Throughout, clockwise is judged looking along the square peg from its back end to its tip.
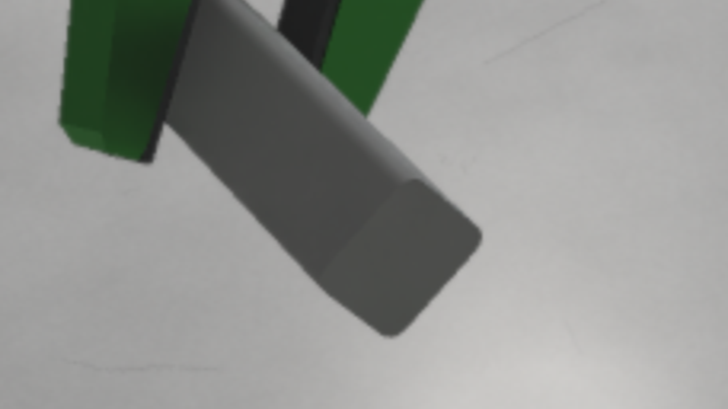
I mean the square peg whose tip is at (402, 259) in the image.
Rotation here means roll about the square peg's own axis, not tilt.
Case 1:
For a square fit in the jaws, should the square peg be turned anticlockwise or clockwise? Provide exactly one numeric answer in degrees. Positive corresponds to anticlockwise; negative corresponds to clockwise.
-16

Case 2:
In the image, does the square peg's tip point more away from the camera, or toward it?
toward
